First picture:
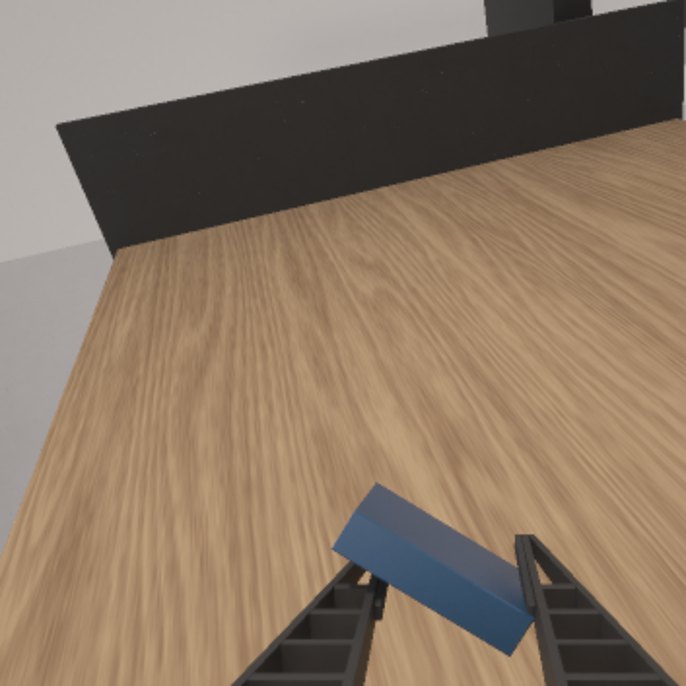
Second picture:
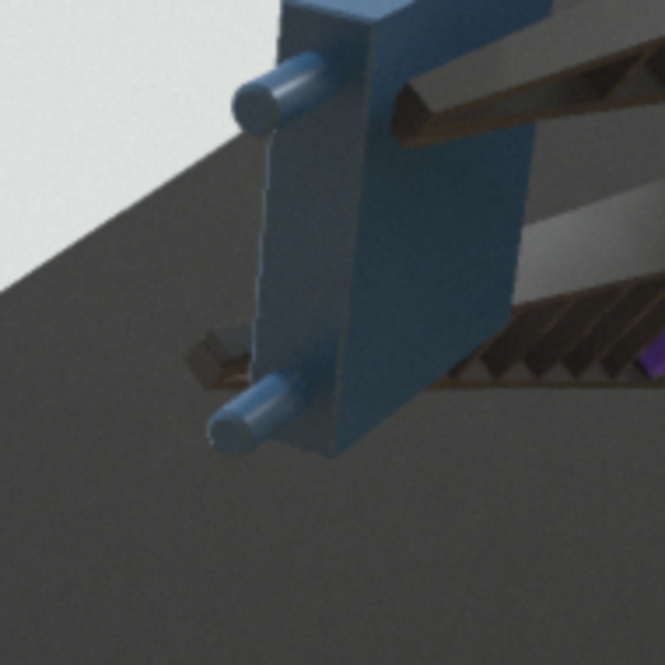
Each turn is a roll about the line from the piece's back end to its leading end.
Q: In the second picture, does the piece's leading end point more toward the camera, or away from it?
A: toward
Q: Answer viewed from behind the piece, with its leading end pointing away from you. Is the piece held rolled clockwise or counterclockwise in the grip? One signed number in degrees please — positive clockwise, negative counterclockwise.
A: 32
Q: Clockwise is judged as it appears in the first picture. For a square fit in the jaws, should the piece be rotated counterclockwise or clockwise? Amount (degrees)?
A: counterclockwise, 32°
